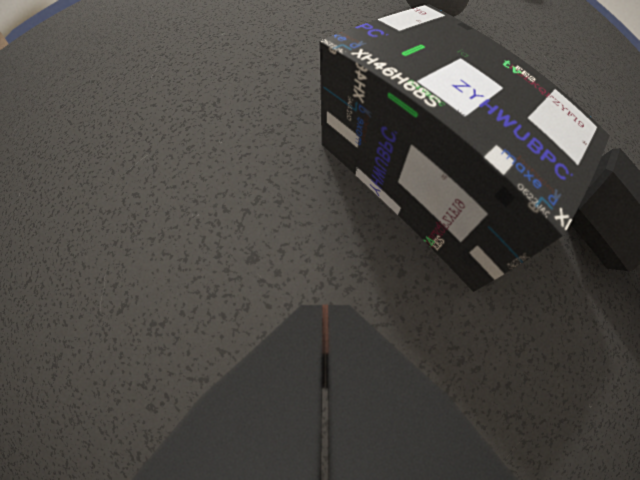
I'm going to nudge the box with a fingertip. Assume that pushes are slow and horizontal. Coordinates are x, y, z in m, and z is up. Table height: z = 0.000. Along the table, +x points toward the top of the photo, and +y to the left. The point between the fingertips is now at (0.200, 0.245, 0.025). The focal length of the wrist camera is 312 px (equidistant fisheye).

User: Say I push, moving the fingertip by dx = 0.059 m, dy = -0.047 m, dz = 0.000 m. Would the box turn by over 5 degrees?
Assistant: No.

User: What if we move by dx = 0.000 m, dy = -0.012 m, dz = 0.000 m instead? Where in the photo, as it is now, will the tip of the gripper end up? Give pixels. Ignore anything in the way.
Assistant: (364, 319)

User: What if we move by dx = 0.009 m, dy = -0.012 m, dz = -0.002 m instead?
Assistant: (363, 295)

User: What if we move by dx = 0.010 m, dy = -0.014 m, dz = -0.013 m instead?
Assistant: (365, 298)

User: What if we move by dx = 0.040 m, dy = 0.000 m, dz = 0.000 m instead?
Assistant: (324, 205)

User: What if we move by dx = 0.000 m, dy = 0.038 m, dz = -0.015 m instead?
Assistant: (221, 323)
